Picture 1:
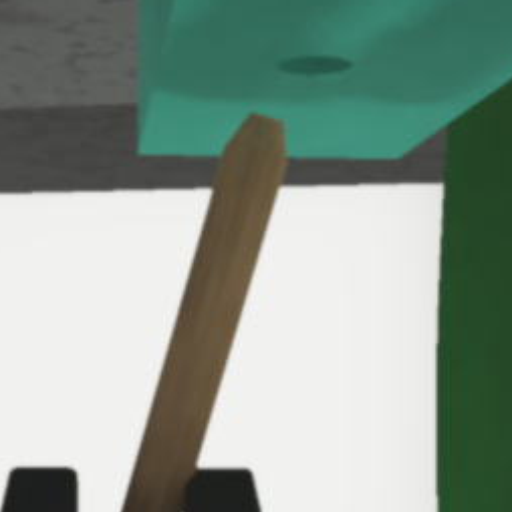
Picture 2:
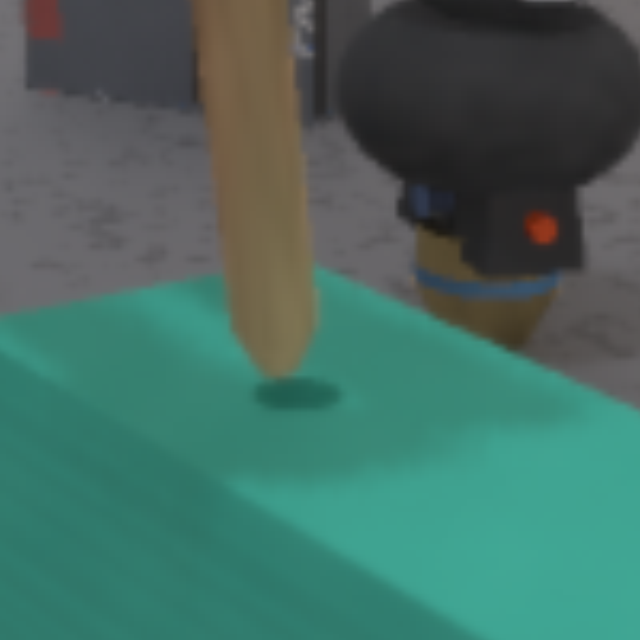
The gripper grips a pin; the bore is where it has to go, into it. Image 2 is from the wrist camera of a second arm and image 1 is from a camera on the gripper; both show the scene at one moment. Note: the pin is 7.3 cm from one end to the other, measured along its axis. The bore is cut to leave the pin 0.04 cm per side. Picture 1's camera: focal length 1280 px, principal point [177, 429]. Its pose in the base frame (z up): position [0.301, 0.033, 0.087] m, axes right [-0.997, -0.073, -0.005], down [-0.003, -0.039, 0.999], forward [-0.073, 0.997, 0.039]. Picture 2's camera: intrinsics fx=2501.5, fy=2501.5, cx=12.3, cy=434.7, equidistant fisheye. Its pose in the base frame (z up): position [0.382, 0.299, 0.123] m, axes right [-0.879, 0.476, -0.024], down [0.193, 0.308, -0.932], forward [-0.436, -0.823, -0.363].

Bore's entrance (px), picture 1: [314, 65]
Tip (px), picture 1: [266, 116]
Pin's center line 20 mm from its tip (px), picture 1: [209, 314]
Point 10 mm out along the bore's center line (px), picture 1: [312, 172]
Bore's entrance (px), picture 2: [296, 393]
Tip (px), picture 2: [278, 363]
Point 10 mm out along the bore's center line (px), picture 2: [298, 268]
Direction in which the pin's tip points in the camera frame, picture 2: [0.15, 0.77, 0.62]
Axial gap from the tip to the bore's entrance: 4 mm
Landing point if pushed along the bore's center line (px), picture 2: [277, 416]
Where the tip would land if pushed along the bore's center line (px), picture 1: [267, 73]

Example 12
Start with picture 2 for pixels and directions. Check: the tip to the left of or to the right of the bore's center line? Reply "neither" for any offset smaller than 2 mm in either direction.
neither

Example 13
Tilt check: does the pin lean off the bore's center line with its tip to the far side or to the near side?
Far side

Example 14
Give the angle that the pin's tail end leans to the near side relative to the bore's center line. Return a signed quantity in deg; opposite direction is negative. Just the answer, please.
18

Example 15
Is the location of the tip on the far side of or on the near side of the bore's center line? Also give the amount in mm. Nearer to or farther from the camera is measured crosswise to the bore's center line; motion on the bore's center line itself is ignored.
5 mm to the near side

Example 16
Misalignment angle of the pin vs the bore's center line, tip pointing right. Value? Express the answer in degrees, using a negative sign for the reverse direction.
5

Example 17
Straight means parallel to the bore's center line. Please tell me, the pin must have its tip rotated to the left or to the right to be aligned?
To the left.

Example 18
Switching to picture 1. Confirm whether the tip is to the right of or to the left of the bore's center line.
Left

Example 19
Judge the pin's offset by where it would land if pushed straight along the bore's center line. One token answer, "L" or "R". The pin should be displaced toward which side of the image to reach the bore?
R
